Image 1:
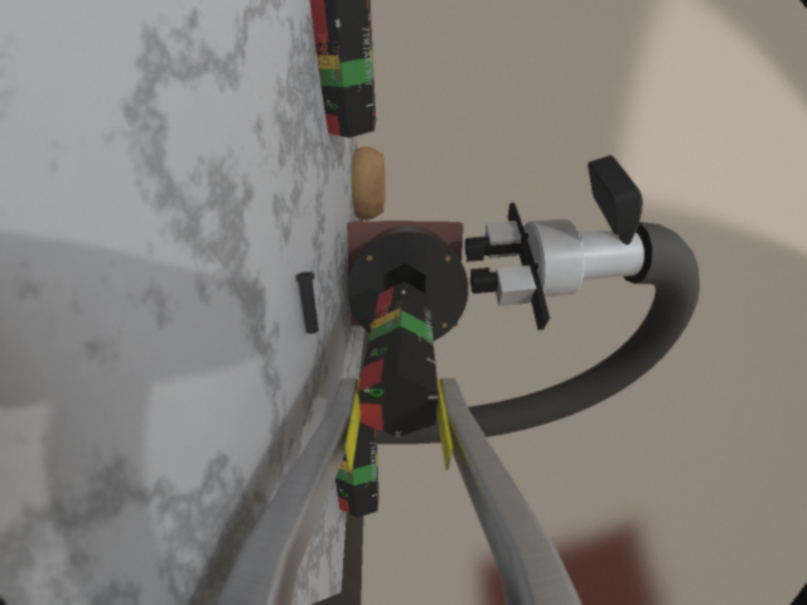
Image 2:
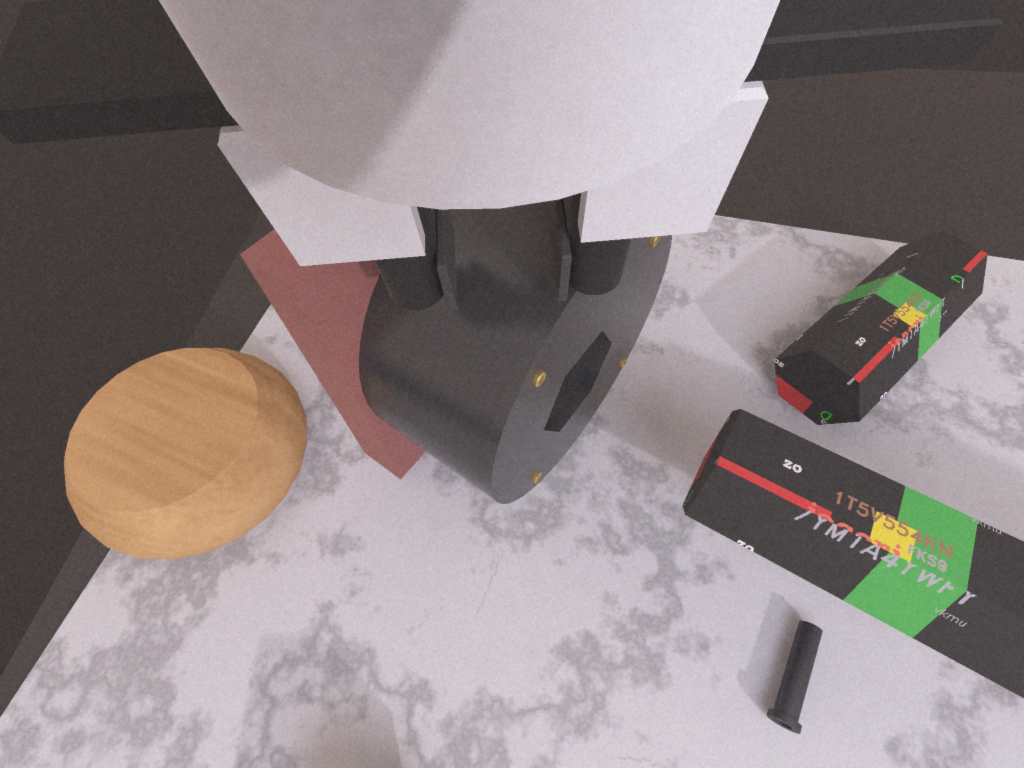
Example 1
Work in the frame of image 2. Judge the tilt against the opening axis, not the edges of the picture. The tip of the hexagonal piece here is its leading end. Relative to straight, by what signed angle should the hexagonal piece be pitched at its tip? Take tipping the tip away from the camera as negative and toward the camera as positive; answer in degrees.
-4°
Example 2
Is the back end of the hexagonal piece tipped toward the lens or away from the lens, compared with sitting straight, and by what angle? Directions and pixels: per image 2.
Away from the lens, 4°
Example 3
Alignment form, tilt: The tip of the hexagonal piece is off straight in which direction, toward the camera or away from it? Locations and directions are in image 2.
The tip is off straight by 4° toward the camera.
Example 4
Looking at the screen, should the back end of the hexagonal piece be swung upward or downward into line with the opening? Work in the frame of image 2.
downward
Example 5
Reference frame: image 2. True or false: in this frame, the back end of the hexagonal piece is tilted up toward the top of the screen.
True
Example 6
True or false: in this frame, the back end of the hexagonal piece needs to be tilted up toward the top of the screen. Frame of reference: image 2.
False
